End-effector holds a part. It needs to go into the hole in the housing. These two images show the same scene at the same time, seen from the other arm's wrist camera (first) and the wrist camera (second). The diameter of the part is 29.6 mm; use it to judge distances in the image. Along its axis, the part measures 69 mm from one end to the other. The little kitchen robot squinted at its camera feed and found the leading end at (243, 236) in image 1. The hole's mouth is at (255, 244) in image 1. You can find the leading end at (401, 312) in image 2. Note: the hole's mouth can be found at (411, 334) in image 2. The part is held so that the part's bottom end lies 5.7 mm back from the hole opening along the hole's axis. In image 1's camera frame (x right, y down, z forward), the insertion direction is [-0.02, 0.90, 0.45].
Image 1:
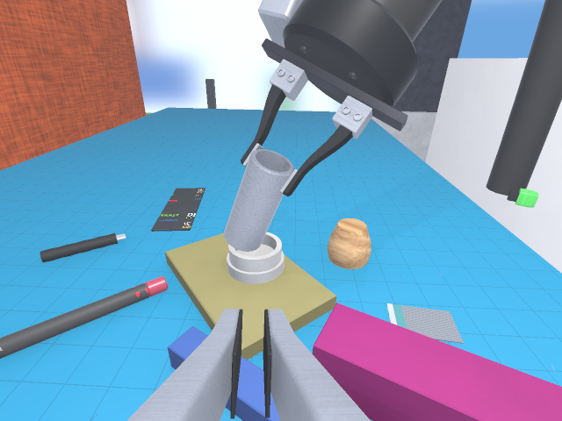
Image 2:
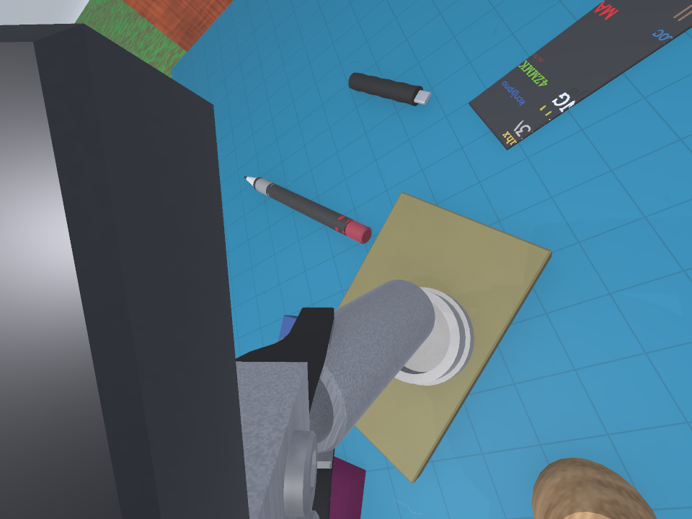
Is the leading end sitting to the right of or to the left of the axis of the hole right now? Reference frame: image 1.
Left
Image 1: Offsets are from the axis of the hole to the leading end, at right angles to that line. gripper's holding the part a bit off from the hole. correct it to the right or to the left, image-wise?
to the right
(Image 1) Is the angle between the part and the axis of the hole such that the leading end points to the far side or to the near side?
Far side
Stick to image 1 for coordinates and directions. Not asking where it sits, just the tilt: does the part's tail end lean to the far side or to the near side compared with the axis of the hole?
Near side
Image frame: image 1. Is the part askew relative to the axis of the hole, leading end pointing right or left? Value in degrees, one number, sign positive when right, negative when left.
-18.1
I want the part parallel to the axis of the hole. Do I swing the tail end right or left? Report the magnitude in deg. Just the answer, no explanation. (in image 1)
Left, 18.1 degrees
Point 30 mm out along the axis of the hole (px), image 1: (254, 209)
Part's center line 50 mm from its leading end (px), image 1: (263, 184)
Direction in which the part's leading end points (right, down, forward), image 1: [-0.35, 0.75, 0.57]
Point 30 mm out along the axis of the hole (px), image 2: (382, 333)
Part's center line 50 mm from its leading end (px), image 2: (336, 365)
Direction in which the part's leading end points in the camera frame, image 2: [0.52, -0.17, 0.84]
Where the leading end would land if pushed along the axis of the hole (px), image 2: (406, 313)
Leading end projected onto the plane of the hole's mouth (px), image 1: (243, 243)
